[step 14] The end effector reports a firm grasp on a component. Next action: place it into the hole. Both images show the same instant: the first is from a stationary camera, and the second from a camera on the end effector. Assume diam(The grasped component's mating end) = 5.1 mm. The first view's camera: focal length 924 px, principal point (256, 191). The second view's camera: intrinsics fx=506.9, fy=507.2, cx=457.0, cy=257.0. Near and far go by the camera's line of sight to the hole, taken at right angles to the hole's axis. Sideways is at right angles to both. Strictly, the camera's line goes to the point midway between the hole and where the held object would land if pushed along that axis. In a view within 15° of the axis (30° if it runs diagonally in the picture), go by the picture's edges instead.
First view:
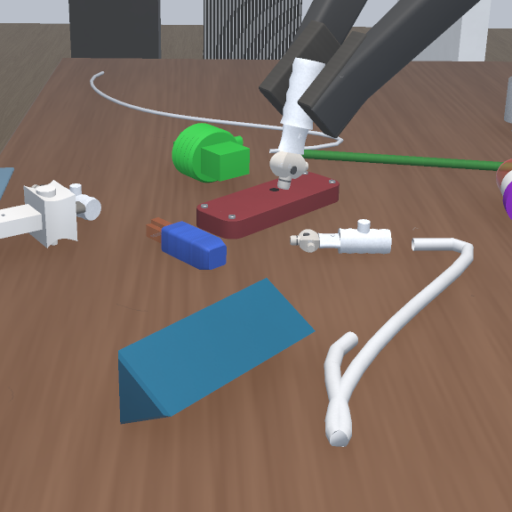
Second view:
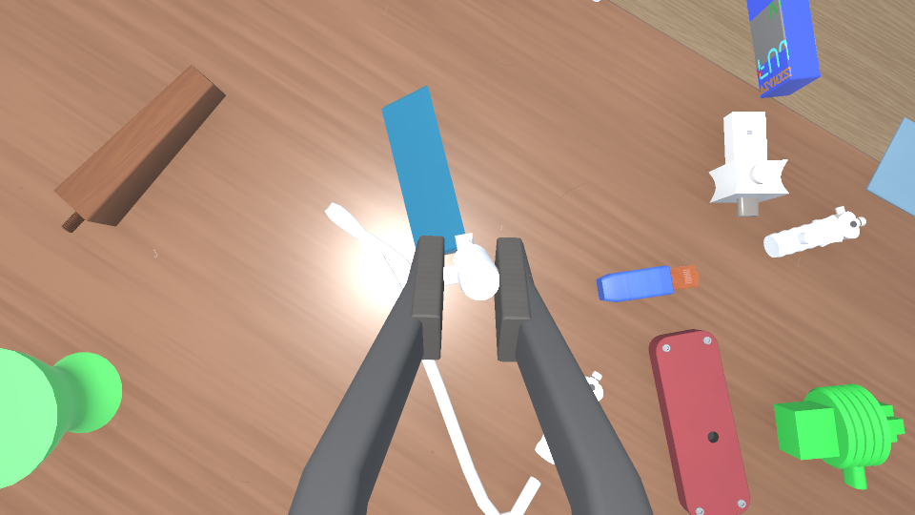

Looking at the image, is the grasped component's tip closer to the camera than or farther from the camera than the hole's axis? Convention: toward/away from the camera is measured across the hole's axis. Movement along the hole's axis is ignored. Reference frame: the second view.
Closer

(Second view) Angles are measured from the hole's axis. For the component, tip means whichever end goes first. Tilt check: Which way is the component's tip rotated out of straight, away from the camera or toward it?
The tip is rotated 11° toward the camera.

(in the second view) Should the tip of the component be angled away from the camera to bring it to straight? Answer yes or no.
yes

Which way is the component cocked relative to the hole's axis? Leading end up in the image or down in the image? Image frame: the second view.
Up

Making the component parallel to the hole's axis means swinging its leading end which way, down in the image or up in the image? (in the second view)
Down
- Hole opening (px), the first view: (274, 189)
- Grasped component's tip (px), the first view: (283, 188)
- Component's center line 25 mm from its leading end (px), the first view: (296, 127)
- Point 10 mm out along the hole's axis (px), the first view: (274, 173)
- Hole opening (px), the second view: (713, 437)
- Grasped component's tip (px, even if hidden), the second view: (464, 247)
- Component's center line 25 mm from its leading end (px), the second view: (470, 261)
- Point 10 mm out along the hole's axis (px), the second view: (723, 442)
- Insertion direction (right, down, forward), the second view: [0.00, 0.06, 1.00]
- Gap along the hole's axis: 58.8 mm
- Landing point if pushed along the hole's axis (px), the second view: (462, 256)
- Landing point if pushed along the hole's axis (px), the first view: (278, 318)
